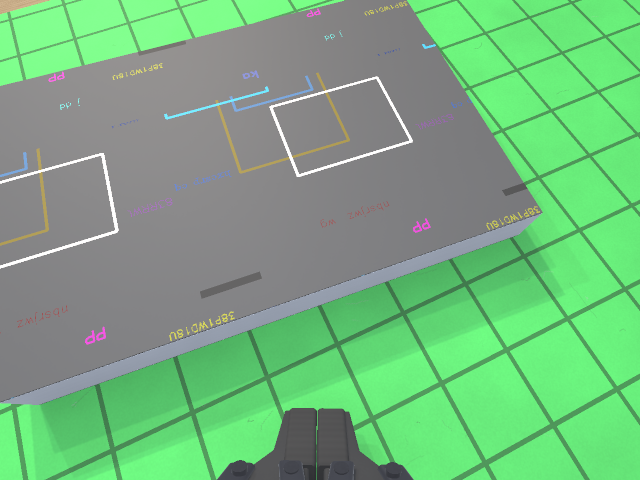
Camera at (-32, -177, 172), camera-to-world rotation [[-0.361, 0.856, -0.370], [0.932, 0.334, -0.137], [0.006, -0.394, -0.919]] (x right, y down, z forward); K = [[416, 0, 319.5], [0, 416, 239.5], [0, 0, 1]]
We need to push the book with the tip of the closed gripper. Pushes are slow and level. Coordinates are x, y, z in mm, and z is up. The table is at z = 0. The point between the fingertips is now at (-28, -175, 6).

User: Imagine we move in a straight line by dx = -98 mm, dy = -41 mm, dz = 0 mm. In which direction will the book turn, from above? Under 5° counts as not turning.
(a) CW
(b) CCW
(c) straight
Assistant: b

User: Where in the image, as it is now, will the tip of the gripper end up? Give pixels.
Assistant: (312, 179)

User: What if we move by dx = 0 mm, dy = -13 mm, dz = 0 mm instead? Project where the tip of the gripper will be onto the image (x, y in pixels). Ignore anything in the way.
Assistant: (283, 416)
